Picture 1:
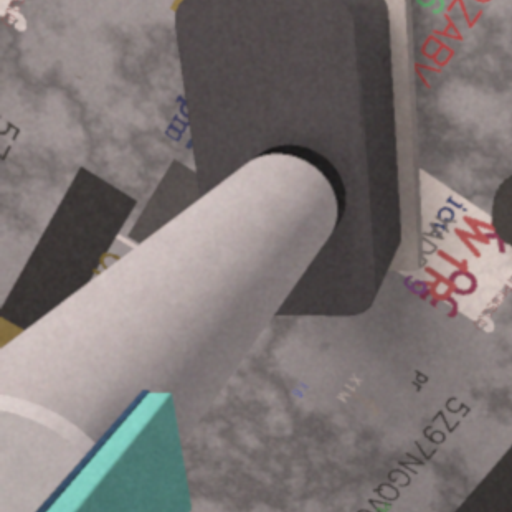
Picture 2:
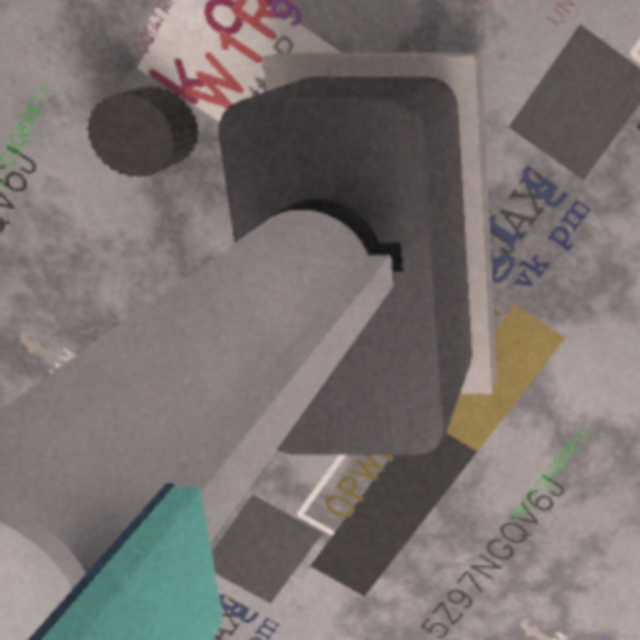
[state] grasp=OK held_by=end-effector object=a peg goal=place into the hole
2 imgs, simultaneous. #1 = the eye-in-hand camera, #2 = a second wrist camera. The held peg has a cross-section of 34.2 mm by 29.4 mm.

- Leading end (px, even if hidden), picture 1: (284, 205)
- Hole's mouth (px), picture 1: (294, 195)
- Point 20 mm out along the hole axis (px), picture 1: (269, 219)
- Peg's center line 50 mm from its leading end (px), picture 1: (206, 285)
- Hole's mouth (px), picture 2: (322, 257)
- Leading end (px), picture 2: (310, 269)
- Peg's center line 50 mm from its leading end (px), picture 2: (212, 363)
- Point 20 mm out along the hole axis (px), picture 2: (292, 286)
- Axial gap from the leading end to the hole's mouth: 8.6 mm
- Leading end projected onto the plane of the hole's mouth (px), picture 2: (322, 257)
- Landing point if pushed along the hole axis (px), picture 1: (294, 195)
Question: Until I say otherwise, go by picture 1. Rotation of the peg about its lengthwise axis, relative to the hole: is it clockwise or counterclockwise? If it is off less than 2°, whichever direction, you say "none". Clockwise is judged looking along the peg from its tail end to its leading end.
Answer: none
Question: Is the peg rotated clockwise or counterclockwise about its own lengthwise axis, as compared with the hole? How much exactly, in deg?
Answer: 0°
